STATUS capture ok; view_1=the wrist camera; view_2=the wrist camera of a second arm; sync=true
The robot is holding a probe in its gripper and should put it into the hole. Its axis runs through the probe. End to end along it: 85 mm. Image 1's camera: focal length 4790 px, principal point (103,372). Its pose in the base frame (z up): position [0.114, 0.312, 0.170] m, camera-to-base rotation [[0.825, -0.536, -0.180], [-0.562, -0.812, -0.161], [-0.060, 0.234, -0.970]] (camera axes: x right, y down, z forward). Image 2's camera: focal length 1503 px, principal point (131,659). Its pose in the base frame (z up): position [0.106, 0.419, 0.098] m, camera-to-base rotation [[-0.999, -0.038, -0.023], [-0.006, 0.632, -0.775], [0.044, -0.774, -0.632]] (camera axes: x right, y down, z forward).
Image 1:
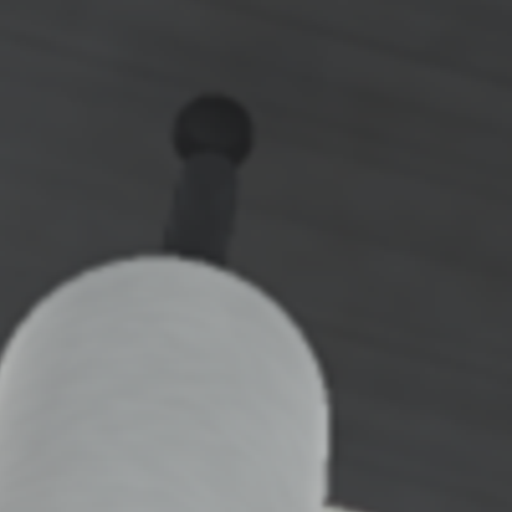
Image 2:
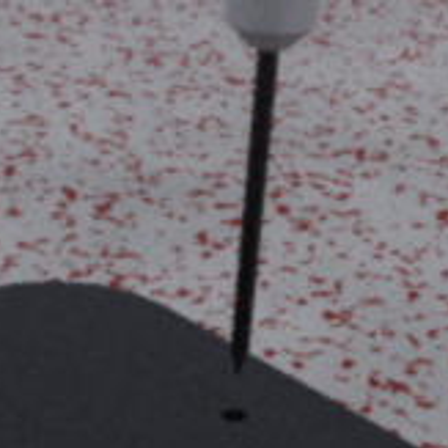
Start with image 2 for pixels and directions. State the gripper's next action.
It's lined up and straight, so push it straight in.
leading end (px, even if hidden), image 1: (212,165)
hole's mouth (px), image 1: (213,134)
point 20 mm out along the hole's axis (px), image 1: (184,274)
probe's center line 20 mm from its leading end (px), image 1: (182,310)
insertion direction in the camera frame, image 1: [0.06, -0.23, 0.97]
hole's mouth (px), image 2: (234,415)
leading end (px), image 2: (237,374)
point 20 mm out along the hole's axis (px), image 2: (253,214)
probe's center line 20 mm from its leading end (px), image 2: (257,166)
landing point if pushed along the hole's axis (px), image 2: (233,414)
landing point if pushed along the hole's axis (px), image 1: (217,138)

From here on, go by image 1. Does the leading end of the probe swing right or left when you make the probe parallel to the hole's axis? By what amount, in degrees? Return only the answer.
0°
